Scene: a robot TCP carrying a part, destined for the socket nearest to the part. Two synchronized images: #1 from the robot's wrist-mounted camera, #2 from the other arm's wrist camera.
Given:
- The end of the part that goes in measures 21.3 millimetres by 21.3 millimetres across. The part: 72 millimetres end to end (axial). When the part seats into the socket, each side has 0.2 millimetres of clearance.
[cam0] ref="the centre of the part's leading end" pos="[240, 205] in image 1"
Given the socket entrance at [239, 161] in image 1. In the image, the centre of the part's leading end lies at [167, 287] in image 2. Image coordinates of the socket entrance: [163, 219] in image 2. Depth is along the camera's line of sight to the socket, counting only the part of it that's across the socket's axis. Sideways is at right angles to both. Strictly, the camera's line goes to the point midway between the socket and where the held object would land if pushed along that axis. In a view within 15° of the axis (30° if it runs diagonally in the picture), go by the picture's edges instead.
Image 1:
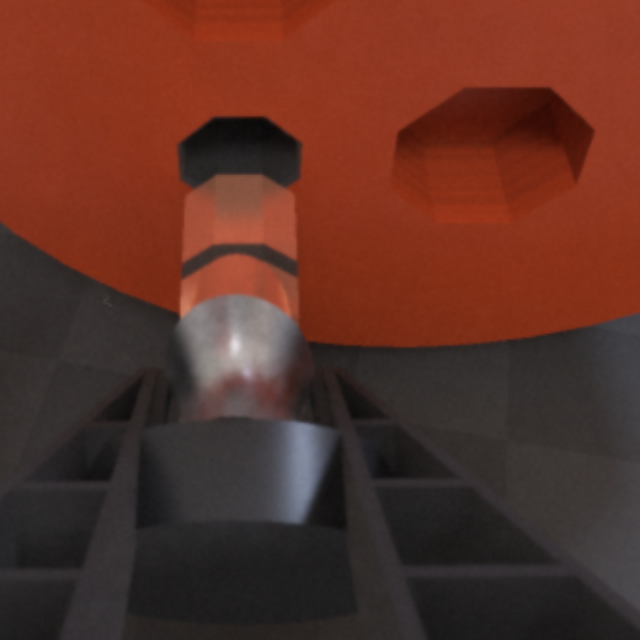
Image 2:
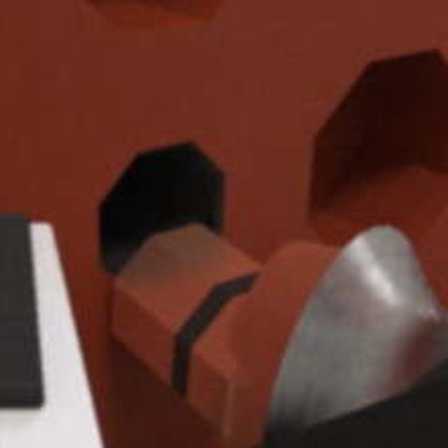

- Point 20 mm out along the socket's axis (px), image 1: [240, 241]
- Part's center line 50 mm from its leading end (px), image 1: [240, 446]
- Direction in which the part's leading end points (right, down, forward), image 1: [0.00, -0.80, 0.61]
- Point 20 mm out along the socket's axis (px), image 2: [250, 265]
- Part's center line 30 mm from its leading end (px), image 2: [300, 392]
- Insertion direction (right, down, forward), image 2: [-0.45, -0.30, 0.84]
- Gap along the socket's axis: 1.4 mm
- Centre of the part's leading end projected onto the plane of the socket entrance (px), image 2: [162, 284]
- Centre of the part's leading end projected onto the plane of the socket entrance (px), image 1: [240, 200]
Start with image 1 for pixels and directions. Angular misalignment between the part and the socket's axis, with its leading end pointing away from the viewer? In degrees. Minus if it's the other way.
-7
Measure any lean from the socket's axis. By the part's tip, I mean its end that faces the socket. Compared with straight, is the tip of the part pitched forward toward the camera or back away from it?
The tip is pitched forward toward the camera.
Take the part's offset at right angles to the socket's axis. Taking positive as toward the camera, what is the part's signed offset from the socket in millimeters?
-11.0 mm
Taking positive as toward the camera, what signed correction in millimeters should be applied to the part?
+11.0 mm
